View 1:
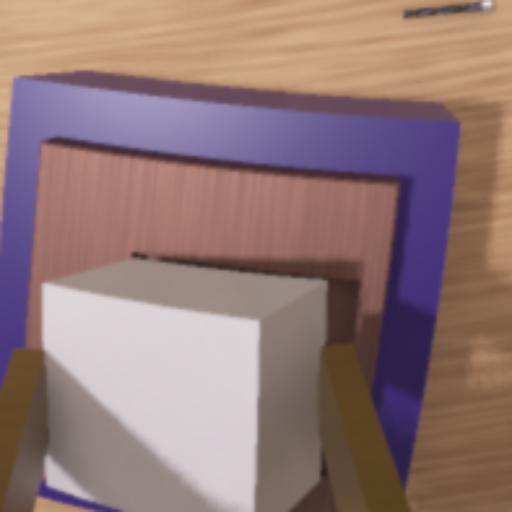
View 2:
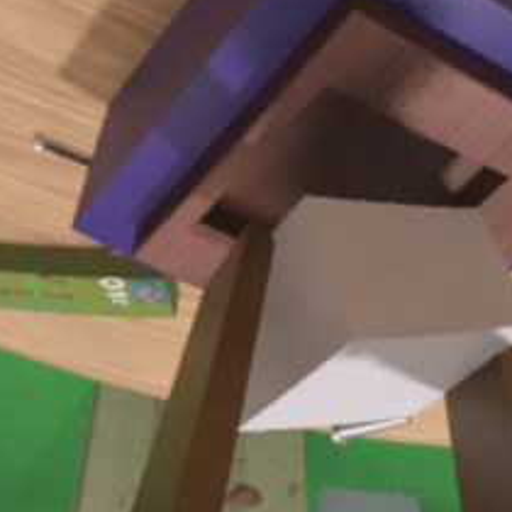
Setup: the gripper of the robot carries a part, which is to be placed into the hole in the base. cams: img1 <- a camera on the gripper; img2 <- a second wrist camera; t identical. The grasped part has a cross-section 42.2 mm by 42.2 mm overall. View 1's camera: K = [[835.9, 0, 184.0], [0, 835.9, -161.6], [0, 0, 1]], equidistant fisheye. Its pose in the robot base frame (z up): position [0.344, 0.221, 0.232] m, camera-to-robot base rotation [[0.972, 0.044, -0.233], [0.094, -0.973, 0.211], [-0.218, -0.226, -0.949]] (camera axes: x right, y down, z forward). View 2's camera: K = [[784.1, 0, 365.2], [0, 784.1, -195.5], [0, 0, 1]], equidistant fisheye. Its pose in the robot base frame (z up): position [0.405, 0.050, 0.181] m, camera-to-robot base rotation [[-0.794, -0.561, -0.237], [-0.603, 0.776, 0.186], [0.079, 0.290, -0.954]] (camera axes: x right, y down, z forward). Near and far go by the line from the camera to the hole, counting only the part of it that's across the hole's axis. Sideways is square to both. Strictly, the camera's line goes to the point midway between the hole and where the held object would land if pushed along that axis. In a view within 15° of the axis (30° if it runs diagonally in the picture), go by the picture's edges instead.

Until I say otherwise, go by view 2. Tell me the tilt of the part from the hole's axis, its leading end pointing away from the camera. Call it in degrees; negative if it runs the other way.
-12.5
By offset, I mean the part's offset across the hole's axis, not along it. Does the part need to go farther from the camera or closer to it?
Closer to the camera, by 4.4 mm.
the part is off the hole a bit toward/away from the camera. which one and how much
away, 4.4 mm
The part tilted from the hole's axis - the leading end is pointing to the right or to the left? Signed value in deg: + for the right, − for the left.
-13.0
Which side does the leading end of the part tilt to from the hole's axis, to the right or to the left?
left
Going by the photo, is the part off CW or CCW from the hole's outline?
It's off 6.1° CCW.
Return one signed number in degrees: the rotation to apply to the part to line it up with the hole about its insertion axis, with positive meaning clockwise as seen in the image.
6.1
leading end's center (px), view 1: (223, 368)
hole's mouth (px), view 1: (231, 370)
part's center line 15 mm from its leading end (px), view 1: (184, 391)
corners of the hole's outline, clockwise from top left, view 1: (131, 251), (360, 280), (330, 476), (113, 442)
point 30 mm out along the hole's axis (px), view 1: (203, 430)
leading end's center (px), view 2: (341, 261)
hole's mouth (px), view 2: (352, 204)
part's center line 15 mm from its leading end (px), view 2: (364, 322)
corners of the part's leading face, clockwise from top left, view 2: (305, 194), (477, 208), (369, 308), (205, 304)
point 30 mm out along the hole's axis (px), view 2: (364, 315)
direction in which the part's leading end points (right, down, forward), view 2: [-0.31, -0.46, 0.83]
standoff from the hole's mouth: 12.2 mm
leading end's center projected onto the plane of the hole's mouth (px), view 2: (338, 219)
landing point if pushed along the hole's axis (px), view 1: (233, 347)
